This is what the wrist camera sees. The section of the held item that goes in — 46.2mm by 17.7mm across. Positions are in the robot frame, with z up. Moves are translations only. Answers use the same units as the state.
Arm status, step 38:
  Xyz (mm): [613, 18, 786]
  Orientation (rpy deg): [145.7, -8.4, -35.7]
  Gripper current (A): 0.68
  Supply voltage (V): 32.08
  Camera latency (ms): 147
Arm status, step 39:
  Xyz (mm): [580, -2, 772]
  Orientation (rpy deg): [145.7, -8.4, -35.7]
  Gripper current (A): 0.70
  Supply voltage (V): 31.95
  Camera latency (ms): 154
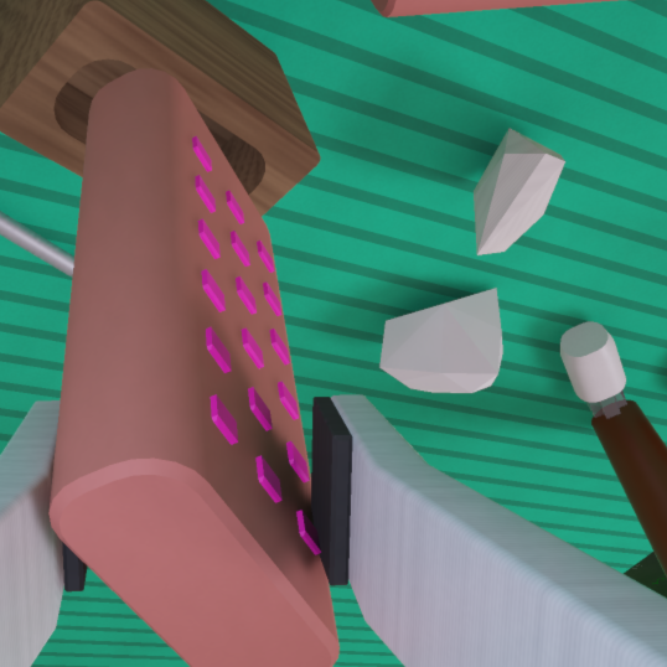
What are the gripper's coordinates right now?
[580, -2, 772]

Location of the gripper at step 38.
[613, 18, 786]

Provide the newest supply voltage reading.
31.95 V

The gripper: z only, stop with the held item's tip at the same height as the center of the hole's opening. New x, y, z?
[580, -2, 757]
